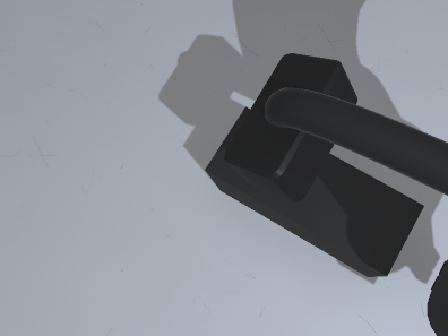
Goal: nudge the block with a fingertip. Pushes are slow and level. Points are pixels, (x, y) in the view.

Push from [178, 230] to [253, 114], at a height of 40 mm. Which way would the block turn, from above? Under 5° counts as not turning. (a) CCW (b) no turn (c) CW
c

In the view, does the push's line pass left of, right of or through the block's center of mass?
Left of it

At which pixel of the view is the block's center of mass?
[310, 197]
